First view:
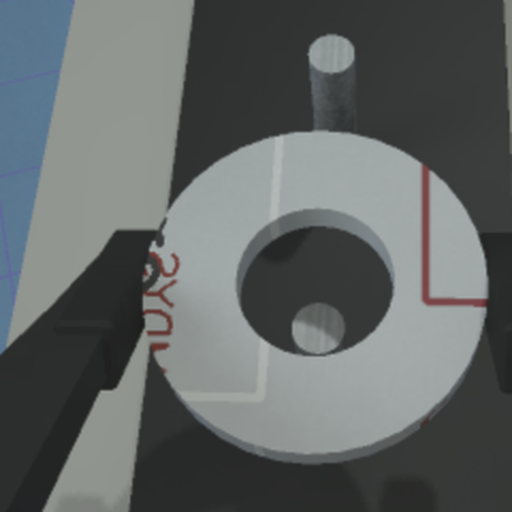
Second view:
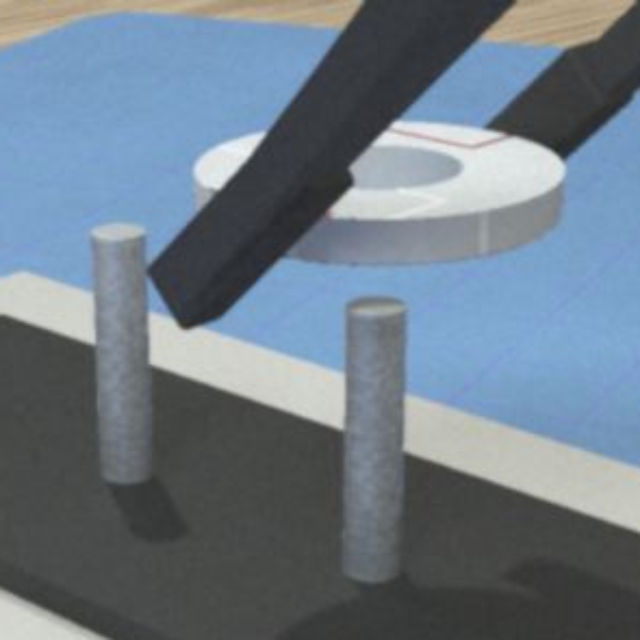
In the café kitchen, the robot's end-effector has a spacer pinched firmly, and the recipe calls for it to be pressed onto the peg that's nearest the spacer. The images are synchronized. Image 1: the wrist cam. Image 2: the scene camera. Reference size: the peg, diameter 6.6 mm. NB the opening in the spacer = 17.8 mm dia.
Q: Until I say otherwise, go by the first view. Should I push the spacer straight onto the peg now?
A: Yes. It's lined up and straight, so push it straight on.

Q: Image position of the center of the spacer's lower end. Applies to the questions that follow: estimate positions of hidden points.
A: (317, 295)

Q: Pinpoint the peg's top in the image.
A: (318, 328)

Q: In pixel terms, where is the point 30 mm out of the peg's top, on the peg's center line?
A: (306, 224)

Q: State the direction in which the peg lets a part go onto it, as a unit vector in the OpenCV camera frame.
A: [0.00, 0.49, 0.87]

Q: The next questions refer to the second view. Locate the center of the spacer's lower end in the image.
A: (377, 211)

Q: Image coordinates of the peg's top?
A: (376, 305)

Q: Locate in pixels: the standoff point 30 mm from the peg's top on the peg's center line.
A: (380, 22)

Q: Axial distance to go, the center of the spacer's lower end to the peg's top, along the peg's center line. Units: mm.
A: 10.3 mm

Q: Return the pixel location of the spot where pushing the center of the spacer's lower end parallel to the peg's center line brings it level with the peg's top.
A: (376, 304)

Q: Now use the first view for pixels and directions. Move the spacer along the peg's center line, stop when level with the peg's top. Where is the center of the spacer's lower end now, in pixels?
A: (320, 326)
